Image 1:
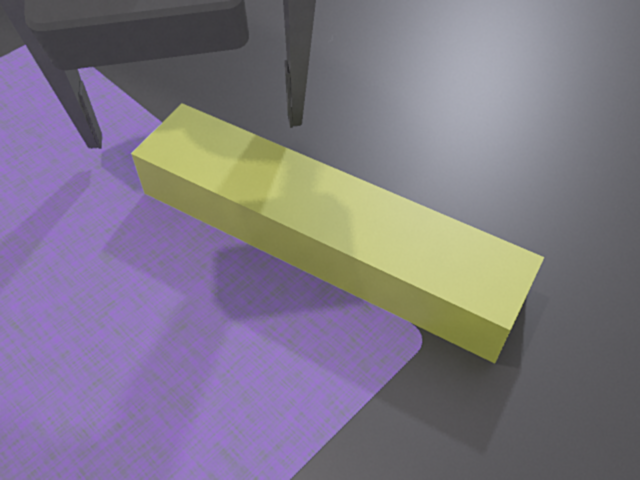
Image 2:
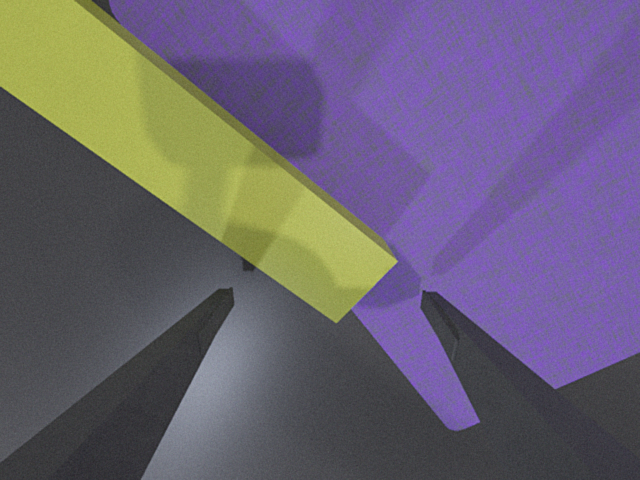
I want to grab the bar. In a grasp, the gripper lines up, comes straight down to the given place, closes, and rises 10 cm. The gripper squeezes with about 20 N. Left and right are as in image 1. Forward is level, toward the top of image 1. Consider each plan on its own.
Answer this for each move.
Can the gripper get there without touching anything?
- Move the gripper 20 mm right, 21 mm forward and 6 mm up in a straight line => Yes.
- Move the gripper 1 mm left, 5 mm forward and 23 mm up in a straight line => Yes.
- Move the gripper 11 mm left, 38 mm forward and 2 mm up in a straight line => Yes.
